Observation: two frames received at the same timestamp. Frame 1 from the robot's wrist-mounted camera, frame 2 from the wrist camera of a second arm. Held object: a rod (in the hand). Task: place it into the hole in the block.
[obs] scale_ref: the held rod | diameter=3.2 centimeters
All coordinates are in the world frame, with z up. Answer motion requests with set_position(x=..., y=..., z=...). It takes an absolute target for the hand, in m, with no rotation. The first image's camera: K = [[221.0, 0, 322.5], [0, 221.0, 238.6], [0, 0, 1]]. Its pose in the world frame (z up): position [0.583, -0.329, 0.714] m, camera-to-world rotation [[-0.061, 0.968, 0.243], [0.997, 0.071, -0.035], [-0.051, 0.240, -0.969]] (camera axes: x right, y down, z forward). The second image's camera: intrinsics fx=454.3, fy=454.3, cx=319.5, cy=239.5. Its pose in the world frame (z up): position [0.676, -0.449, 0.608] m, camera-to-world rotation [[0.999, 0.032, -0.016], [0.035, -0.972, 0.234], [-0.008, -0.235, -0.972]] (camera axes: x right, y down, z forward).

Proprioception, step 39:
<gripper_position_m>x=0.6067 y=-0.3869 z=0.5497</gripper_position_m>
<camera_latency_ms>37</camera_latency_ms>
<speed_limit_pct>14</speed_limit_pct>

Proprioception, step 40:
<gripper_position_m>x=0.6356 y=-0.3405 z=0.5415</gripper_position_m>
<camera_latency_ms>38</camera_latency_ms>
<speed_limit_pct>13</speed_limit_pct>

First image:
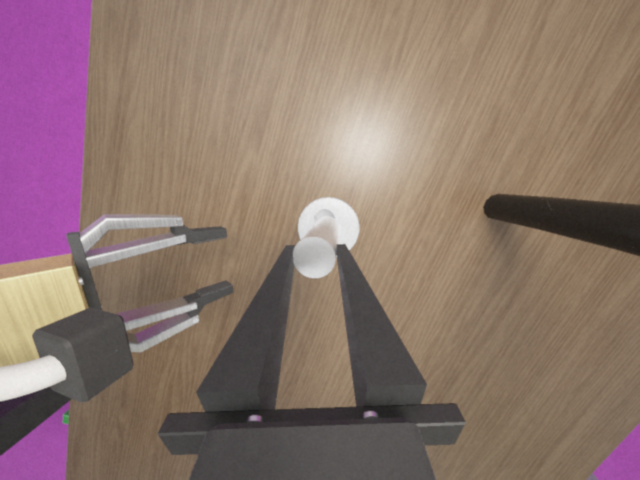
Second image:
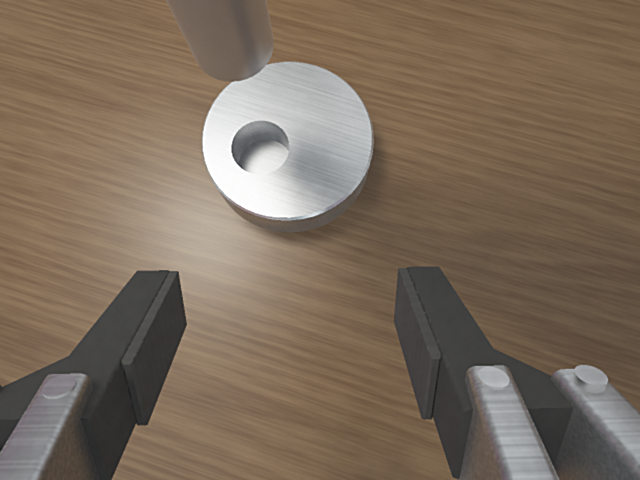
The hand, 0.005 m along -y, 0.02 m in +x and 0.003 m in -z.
set_position(x=0.6556, y=-0.3455, z=0.5385)
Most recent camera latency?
38 ms
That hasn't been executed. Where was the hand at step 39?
x=0.6067 y=-0.3869 z=0.5497
